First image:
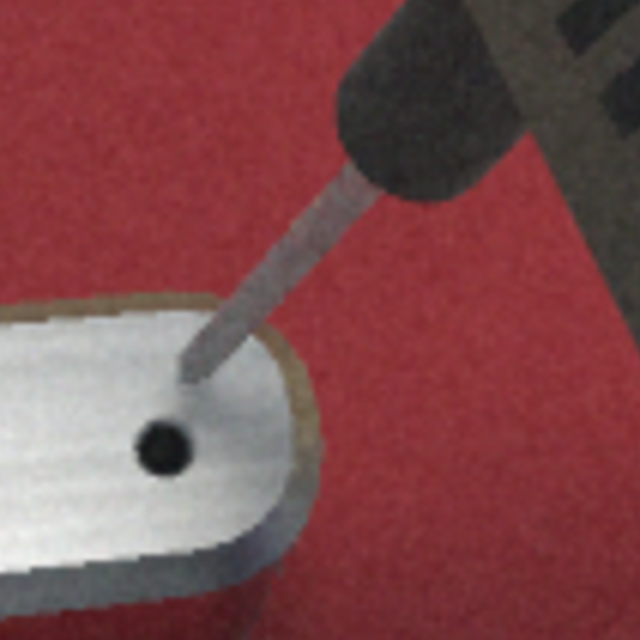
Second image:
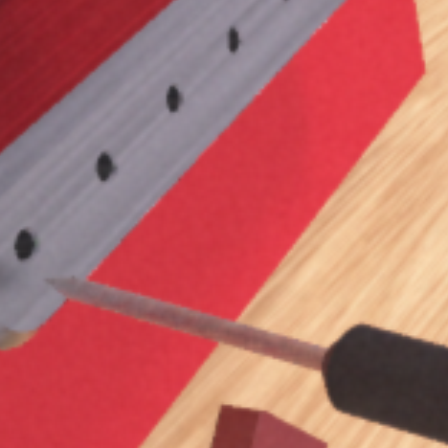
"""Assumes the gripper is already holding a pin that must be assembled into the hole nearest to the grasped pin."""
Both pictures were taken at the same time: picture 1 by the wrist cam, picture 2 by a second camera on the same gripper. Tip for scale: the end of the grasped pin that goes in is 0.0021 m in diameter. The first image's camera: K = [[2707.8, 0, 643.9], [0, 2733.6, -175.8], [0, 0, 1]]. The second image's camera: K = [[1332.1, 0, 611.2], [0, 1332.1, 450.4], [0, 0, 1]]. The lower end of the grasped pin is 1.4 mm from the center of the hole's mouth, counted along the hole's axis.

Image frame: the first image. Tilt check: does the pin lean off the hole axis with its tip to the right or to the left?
Left
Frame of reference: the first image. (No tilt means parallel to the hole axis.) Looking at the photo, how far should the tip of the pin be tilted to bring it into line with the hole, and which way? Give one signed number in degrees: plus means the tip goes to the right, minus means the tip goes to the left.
11°
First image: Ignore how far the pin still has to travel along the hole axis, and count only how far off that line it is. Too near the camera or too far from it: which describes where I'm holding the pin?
Too far from it.
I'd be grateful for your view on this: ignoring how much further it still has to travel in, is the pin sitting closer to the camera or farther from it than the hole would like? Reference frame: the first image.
farther
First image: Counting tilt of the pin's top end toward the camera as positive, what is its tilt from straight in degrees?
-4°
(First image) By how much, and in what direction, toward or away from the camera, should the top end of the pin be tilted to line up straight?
4° toward the camera
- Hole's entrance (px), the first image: (165, 447)
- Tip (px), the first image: (179, 382)
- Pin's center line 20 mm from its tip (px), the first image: (302, 247)
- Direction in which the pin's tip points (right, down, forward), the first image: [-0.43, 0.49, 0.76]
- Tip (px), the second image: (45, 280)
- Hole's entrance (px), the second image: (27, 245)
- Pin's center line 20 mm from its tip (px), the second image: (213, 328)
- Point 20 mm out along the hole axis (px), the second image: (220, 270)
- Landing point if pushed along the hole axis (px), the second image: (32, 278)
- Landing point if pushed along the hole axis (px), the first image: (176, 391)
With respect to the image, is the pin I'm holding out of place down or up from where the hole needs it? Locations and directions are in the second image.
down
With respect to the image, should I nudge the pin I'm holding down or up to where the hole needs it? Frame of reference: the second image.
up
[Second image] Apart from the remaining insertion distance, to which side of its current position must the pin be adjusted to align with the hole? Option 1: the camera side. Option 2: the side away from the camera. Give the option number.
1
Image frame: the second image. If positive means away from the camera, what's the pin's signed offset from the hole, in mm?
+1.2 mm
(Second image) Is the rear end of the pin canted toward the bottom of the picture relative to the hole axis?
Yes
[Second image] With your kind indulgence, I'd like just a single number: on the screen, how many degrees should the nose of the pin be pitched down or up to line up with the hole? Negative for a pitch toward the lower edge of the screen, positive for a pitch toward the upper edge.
-6°
